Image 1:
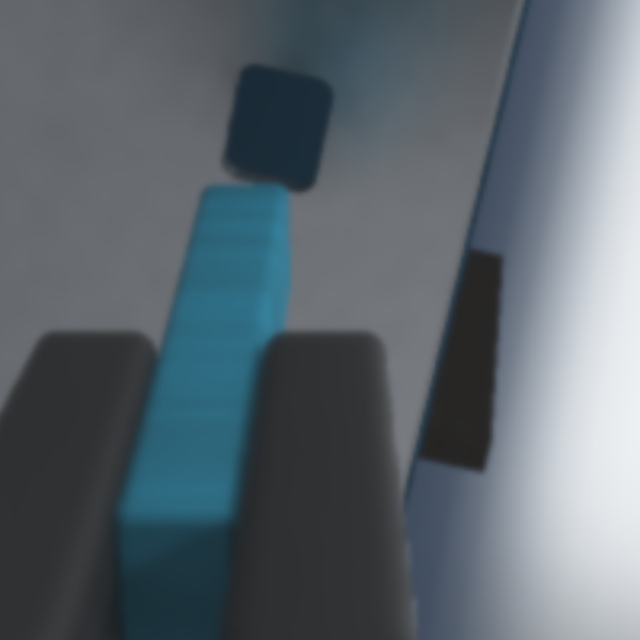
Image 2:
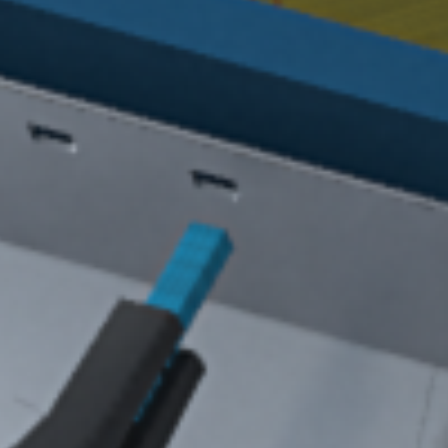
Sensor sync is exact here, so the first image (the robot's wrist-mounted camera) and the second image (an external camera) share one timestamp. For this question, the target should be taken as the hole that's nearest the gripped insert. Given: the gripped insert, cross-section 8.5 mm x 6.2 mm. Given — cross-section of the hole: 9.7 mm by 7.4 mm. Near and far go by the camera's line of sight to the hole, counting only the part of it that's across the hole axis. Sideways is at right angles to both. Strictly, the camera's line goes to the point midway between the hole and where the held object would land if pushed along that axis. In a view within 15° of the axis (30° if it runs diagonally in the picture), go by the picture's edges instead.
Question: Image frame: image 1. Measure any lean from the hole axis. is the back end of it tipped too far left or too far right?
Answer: right
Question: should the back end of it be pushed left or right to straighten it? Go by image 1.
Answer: left
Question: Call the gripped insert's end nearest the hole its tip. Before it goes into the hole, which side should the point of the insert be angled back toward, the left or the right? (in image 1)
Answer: It should be angled back toward the right.
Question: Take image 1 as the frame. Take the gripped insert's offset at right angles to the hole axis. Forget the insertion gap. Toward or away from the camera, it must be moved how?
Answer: Toward the camera
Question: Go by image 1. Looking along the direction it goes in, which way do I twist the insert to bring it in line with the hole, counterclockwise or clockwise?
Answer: Twist it 12° clockwise.
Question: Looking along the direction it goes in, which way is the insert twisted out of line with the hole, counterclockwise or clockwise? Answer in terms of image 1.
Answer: It's twisted 12° counterclockwise out of line.
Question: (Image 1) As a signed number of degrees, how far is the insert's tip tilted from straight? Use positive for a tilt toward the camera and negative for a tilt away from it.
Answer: -5°
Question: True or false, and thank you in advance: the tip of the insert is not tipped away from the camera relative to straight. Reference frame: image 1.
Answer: False
